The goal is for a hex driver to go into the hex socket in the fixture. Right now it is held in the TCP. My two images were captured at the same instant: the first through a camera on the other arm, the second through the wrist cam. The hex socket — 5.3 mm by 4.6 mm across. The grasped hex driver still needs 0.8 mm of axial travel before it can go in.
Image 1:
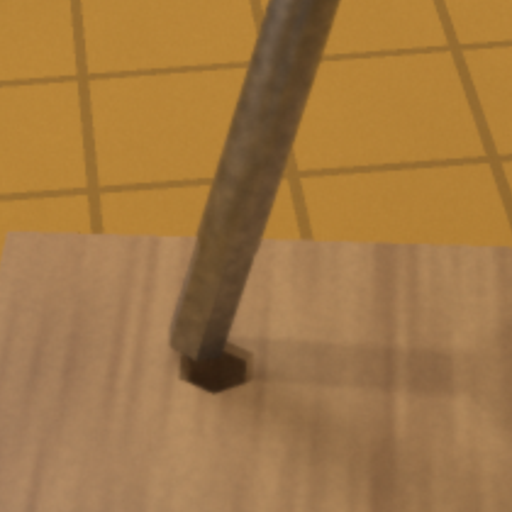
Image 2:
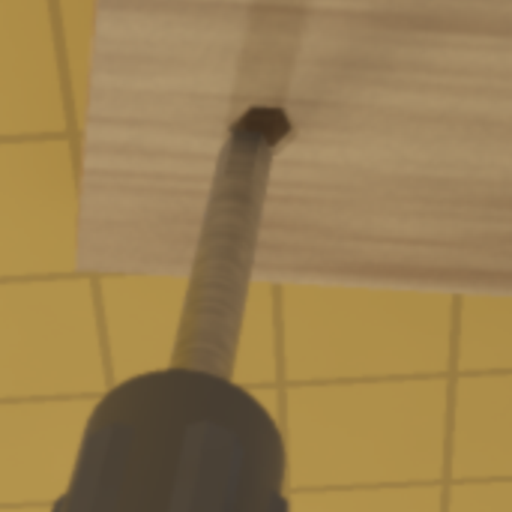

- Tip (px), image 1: (194, 345)
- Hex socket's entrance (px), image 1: (216, 365)
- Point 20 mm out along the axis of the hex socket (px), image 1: (211, 163)
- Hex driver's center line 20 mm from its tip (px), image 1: (262, 130)
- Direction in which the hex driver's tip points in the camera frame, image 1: [-0.21, 0.83, 0.52]
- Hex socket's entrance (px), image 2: (263, 130)
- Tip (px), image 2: (246, 151)
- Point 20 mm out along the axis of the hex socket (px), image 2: (273, 287)
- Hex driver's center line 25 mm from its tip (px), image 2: (219, 282)
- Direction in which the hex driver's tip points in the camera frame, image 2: [0.14, -0.58, 0.80]
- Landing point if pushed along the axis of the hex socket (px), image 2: (246, 145)
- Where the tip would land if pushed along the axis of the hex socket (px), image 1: (194, 353)
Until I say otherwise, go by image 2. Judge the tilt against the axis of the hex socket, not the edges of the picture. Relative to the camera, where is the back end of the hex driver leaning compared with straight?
Toward the camera
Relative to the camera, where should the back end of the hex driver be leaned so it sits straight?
Away from the camera
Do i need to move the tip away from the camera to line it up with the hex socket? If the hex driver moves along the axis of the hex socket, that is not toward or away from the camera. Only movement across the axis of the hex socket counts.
No
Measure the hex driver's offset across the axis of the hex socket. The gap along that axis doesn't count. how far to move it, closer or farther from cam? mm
closer, 1.6 mm
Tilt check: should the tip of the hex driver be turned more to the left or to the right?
left
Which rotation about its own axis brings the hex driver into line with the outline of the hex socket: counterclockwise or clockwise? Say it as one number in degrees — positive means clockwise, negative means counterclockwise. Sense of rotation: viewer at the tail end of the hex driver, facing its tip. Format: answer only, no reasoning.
5
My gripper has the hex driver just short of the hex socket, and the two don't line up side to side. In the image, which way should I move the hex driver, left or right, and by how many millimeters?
Right, 1.7 mm
